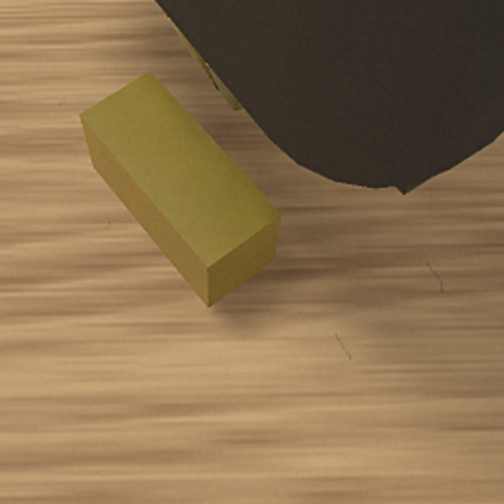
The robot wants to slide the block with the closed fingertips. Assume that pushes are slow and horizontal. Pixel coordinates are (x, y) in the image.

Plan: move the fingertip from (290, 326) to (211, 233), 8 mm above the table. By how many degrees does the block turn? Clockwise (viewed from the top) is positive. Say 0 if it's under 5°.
0
